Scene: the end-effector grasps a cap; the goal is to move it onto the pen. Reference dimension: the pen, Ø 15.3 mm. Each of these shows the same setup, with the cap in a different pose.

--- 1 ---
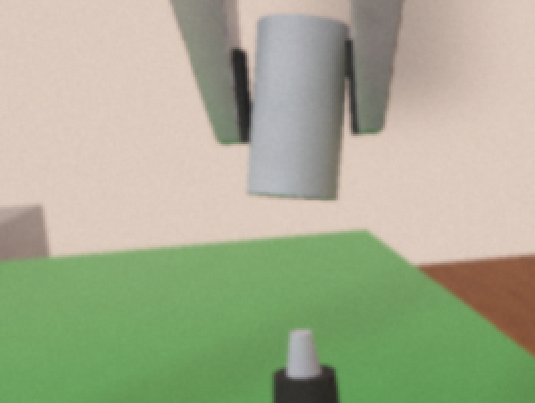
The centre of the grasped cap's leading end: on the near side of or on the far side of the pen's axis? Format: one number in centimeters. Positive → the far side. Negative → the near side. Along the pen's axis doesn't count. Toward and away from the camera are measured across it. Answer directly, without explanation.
0.21
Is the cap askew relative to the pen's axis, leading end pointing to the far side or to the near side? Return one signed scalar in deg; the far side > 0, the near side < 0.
-6

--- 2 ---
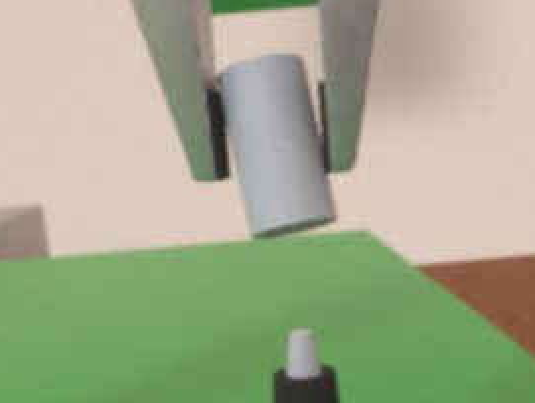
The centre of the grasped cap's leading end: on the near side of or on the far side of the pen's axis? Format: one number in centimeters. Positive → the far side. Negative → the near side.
0.56
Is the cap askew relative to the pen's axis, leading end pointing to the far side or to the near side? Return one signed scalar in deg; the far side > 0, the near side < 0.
-13

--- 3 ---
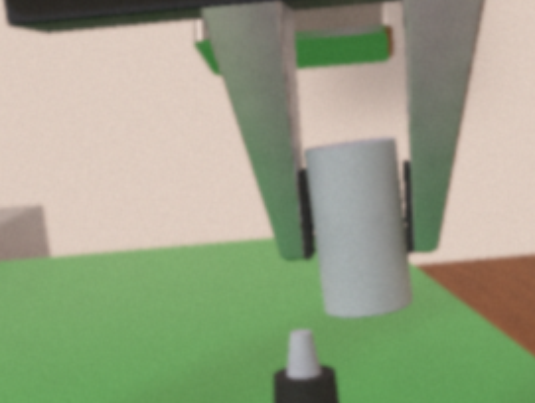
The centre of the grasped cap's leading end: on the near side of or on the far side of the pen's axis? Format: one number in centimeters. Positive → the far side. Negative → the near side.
0.32
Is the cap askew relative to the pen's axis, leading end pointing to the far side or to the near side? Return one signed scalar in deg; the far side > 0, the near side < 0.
1

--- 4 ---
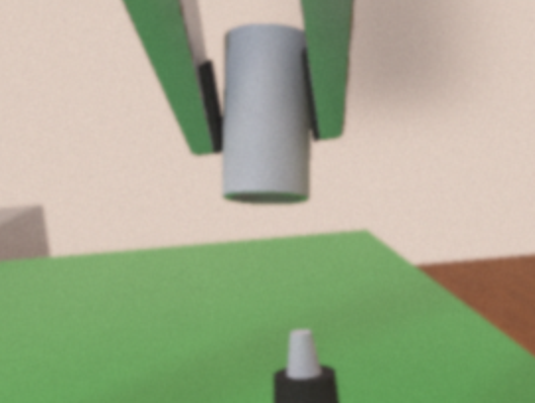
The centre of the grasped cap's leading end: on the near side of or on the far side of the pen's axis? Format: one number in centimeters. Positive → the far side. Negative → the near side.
0.99
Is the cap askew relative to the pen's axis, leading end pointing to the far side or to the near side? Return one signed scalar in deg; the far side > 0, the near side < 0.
-13

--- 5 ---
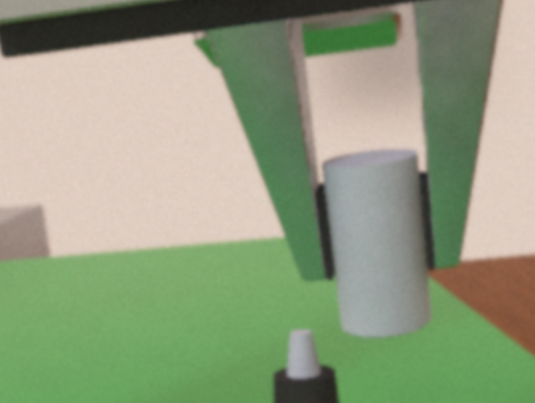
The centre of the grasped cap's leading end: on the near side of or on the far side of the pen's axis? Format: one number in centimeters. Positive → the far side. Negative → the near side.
-0.18
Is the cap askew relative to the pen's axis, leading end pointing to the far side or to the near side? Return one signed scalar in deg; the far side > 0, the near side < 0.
6

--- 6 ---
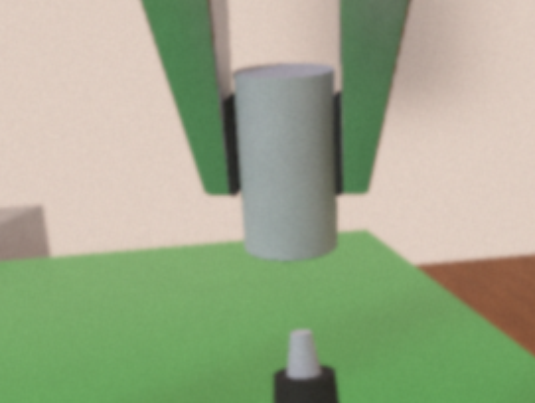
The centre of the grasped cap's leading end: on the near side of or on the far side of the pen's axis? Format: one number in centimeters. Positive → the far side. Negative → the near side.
-0.43
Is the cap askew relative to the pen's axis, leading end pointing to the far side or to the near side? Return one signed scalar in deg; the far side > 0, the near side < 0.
11

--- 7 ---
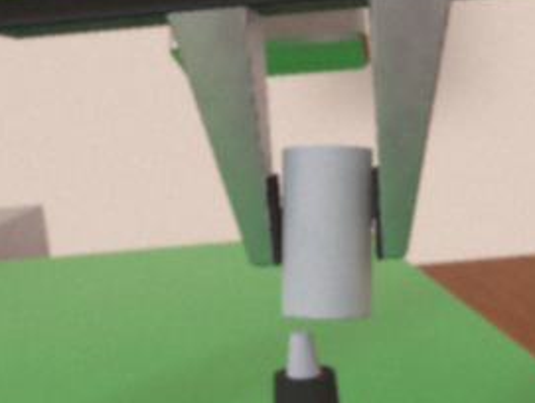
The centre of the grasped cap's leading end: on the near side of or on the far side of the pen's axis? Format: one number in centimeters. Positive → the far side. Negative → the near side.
0.03
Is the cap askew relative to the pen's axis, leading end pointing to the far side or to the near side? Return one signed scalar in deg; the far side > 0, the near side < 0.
-7
